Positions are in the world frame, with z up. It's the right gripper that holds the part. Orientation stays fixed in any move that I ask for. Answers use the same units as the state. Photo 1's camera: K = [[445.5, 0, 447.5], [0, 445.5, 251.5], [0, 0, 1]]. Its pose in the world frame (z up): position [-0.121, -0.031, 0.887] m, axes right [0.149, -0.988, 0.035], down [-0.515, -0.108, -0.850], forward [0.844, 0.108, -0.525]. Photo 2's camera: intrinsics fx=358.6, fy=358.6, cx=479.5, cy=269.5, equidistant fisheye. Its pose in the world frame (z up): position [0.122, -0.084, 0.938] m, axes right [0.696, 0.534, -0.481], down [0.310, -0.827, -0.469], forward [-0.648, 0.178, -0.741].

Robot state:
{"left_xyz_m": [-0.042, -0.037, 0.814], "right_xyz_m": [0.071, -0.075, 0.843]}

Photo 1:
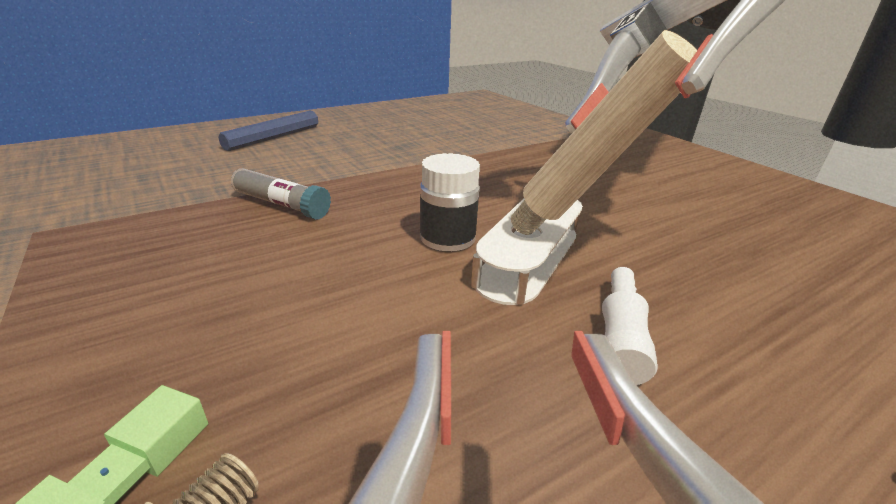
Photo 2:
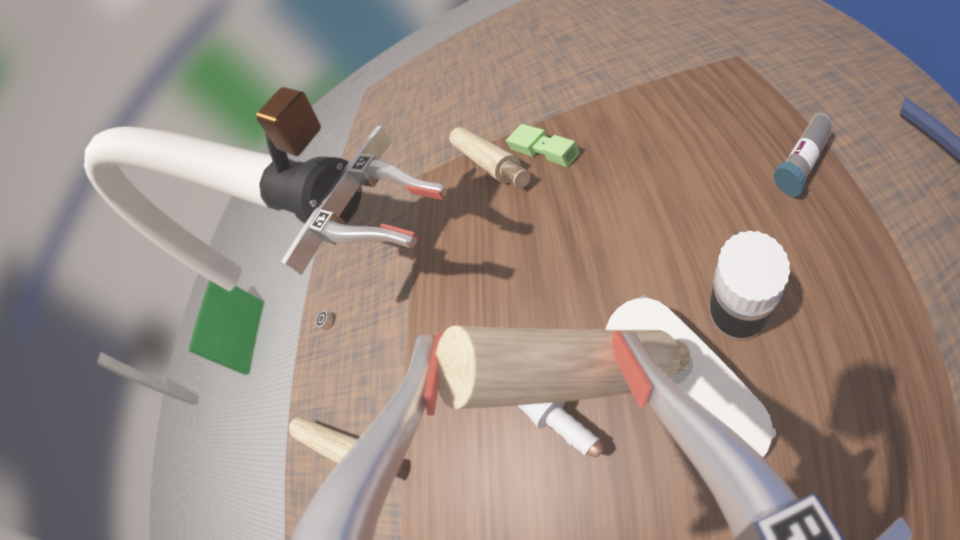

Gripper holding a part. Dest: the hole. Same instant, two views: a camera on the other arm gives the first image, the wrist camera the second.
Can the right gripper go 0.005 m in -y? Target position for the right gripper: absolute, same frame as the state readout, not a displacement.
[0.071, -0.080, 0.843]
